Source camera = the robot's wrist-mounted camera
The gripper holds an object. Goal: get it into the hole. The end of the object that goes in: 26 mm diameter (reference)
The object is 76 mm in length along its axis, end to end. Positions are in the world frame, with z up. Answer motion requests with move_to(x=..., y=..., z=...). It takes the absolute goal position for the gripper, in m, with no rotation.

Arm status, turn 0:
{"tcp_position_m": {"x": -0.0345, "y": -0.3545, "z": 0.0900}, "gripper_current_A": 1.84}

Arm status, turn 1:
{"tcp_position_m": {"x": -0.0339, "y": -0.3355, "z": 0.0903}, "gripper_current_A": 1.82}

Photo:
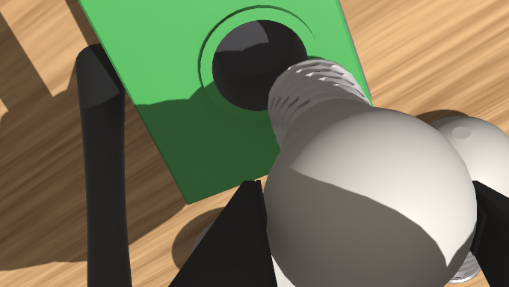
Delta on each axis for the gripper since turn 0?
{"x": 0.0006, "y": 0.0190, "z": 0.0003}
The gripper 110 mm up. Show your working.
Now at {"x": -0.0339, "y": -0.3355, "z": 0.0903}
Move by {"x": 0.0000, "y": 0.0000, "z": 0.1100}
x: -0.0339 + 0.0000 = -0.0339
y: -0.3355 + 0.0000 = -0.3355
z: 0.0903 + 0.1100 = 0.2003
Final answer: move_to(x=-0.0339, y=-0.3355, z=0.2003)
